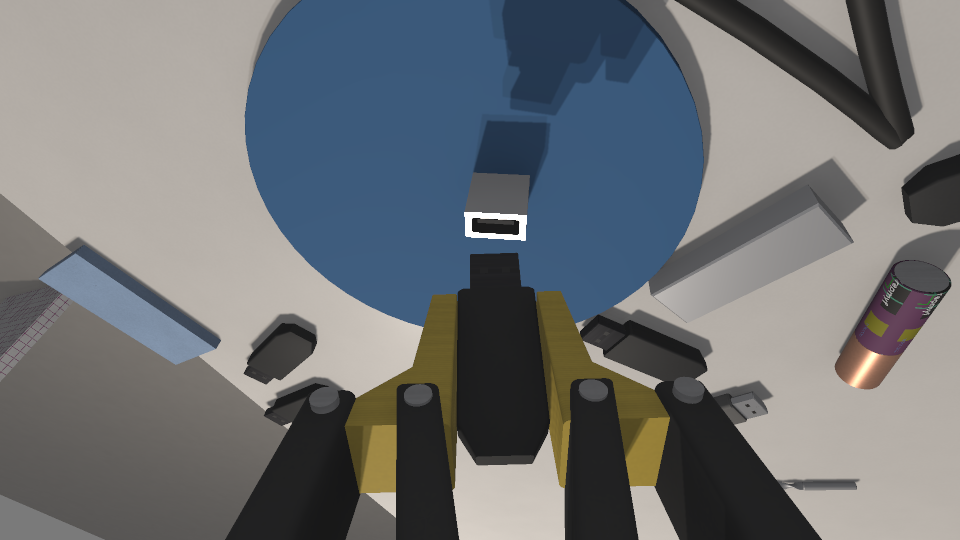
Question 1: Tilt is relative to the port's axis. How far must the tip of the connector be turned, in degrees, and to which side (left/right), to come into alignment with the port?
8 degrees, right
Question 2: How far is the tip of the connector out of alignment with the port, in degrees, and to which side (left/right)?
8 degrees, left
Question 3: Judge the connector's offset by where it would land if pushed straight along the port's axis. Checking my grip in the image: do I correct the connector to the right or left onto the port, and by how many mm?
Left, 0.8 mm
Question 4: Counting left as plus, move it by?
0.8 mm
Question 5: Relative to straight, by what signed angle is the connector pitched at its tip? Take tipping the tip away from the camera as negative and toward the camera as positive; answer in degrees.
+3°
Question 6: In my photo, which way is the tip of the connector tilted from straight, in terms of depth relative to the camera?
Toward the camera
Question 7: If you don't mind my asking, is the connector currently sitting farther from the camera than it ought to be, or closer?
farther
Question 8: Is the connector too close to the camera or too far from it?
Too far
